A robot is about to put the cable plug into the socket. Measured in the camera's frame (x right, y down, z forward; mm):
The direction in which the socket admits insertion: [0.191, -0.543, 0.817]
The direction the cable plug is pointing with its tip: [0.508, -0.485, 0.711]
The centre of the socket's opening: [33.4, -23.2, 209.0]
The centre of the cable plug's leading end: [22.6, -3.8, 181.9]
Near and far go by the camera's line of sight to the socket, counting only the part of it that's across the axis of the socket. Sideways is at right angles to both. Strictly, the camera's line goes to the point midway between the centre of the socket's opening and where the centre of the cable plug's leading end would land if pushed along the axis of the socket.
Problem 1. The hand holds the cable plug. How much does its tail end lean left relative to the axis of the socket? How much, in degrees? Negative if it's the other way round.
19
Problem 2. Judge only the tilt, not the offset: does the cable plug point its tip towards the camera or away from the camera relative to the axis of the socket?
towards
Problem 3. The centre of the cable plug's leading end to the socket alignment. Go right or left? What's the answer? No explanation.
right
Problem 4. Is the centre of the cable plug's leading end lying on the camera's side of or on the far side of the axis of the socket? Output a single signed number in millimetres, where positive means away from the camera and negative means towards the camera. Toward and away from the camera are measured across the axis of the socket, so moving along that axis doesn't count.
1.4
